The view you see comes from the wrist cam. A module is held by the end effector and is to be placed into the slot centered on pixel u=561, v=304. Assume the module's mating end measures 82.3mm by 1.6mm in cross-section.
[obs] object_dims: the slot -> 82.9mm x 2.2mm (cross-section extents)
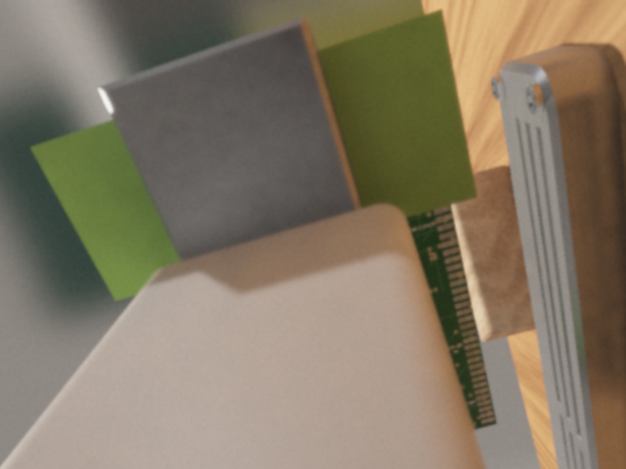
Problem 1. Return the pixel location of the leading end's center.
(468, 289)
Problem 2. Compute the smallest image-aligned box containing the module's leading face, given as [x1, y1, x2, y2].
[432, 120, 496, 418]
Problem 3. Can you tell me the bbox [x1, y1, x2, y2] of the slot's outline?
[537, 135, 580, 436]
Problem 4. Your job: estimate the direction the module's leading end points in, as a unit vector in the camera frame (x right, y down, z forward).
[0.96, -0.28, -0.08]
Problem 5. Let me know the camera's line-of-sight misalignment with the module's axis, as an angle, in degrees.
81
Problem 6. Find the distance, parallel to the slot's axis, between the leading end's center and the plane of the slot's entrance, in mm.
20 mm
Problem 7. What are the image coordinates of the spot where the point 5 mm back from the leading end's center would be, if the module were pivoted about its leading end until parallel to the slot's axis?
(447, 294)
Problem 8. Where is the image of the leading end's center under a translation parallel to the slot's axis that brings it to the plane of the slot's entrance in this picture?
(555, 266)
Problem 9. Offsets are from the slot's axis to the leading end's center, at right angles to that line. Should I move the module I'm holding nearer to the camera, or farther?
I should move it farther.
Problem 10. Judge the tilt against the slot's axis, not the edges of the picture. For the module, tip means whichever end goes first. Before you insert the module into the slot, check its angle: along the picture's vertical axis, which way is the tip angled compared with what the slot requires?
Up
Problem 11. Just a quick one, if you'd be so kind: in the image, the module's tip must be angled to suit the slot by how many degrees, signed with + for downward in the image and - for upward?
+2°
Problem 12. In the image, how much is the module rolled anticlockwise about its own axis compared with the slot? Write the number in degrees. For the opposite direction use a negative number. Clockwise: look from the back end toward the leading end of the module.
-1
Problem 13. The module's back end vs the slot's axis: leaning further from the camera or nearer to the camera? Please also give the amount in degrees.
3° nearer
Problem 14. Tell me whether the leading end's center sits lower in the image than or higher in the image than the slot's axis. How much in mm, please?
9 mm higher
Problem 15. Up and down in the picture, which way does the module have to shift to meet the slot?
Down
